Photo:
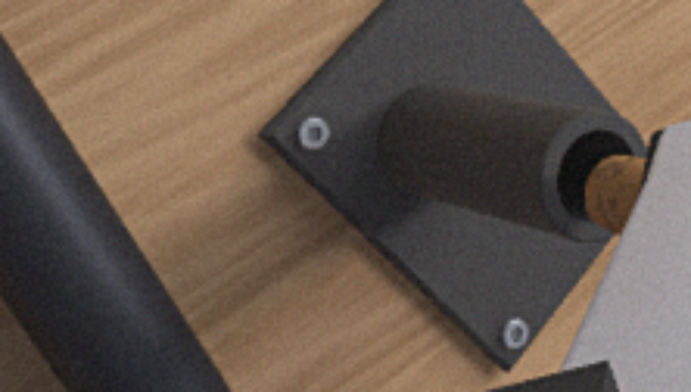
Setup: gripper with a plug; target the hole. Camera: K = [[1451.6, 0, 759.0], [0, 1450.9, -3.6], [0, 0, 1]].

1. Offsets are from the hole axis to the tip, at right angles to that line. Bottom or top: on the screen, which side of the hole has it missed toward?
bottom
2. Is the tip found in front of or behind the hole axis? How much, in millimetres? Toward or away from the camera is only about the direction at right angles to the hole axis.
In front, 1.7 mm
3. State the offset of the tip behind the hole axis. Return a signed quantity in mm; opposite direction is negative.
-1.7
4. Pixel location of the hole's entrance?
(597, 177)
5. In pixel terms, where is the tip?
(616, 191)
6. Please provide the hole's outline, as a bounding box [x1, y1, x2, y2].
[557, 129, 636, 224]
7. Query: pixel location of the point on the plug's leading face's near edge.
(586, 184)
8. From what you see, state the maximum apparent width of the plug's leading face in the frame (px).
75 px
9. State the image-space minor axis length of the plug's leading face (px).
60 px
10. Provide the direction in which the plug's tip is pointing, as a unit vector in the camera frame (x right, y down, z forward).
[-0.63, -0.08, 0.77]
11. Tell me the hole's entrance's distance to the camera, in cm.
21.7 cm
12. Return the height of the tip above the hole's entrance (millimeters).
7.8 mm
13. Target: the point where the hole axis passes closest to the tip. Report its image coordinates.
(628, 184)
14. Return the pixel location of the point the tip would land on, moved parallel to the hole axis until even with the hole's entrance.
(585, 184)
